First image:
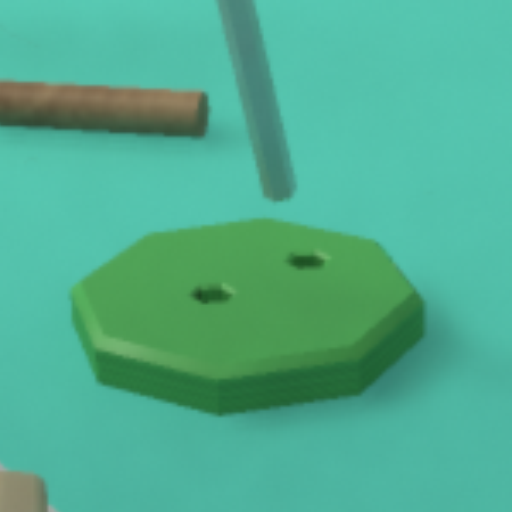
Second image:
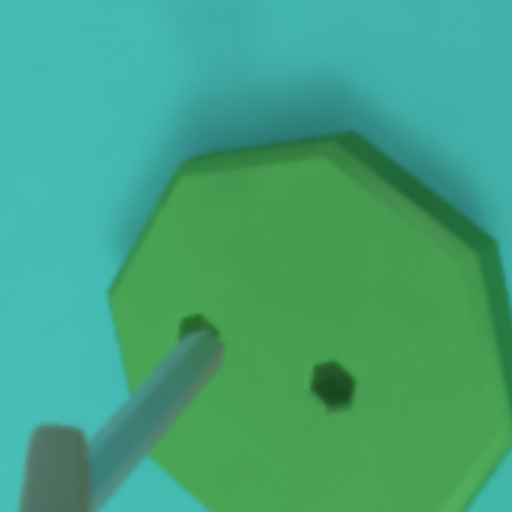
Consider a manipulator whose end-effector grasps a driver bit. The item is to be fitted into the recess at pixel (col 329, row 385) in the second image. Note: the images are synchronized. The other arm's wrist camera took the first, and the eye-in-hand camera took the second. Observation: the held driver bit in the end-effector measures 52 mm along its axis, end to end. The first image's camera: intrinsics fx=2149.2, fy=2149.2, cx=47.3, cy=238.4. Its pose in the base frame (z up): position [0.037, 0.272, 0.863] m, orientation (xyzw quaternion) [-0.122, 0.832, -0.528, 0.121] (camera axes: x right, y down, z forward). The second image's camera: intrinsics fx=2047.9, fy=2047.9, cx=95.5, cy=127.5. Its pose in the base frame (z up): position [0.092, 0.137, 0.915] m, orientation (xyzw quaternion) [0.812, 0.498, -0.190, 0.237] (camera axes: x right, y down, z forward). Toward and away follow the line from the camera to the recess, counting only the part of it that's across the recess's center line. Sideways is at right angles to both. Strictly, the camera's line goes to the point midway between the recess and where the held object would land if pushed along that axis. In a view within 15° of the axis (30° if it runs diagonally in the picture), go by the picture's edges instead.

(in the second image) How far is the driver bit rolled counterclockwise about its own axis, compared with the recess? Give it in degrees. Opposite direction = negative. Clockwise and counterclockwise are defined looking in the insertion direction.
0

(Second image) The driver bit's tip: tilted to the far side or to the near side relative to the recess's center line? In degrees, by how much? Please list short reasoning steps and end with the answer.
Tip at [205, 349]
30 mm back along its center line: [106, 461]
If it were straight, that would be at [29, 448]
The difference has a component of 52.4 px to the near side
At about 9.06 px/mm, that's 52.4 / 9.06 = 5.8 mm
Its back end leans asin(5.8 / 30) = 11° that way, so its tip points to the far side
=> 11° to the far side

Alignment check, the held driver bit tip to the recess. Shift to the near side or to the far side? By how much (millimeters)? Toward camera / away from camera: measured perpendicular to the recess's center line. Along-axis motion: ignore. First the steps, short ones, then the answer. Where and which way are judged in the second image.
The second image: tip at [205, 349], recess at [329, 385]
The first image: tip at [281, 193], recess at [212, 293]
Let g be the gap along the axis, d the offset away from the second image's camera, and s the offset downward in the second image
s ≈ -9.4 mm
In the second image it looks 8.2 mm out along the axis: 0.54 g + 0.84 d + 0.03 s = 8.2
In the first image it looks 12.6 mm out along the axis: 0.9 g + 0.43 d + 0.07 s = 12.6
Solving: g = 14.3 mm, d = 0.9 mm
=> 0.9 mm to the near side

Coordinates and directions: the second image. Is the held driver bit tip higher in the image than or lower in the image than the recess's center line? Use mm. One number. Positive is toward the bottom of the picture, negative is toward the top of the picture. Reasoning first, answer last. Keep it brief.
Tip at [205, 349], recess at [329, 385]
Gap along the axis ≈ 14.3 mm
Pushed straight in, it lands at [274, 310]
Its miss has a component of 92.4 px toward the top of the picture
Scale that way ≈ 9.81 px/mm
Offset = 92.4 / 9.81 = 9.4 mm
=> -9.4

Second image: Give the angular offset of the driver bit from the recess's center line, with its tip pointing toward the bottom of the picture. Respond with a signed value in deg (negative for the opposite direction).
-8

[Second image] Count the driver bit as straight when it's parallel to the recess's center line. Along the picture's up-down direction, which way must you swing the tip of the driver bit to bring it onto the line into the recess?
Downward
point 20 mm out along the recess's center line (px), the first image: [206, 155]
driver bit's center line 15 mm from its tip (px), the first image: [258, 97]
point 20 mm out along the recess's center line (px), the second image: [233, 448]
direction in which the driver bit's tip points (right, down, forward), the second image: [0.33, -0.22, 0.92]
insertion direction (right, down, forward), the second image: [0.55, -0.20, 0.82]
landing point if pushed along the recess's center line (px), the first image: [283, 292]
